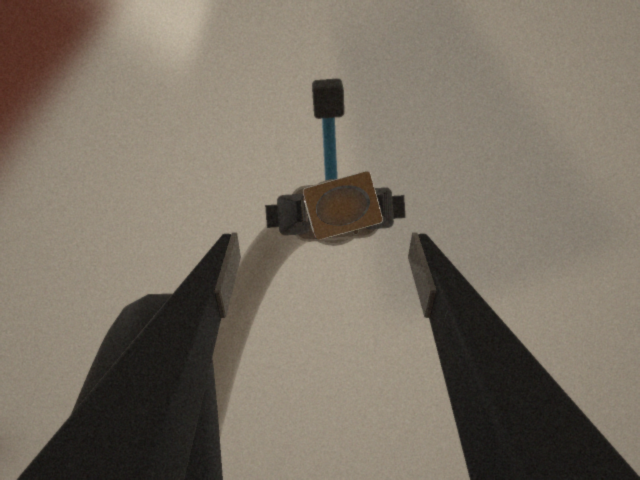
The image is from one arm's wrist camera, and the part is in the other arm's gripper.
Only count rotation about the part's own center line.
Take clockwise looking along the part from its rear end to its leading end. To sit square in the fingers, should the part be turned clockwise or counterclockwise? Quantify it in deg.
Counterclockwise, 11°
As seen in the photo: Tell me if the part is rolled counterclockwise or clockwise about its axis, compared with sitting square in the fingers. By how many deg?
Counterclockwise, 11°
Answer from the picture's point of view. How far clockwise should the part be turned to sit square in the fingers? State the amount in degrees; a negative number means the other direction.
11
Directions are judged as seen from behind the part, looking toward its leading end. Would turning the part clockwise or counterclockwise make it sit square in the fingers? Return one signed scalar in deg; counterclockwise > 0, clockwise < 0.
11
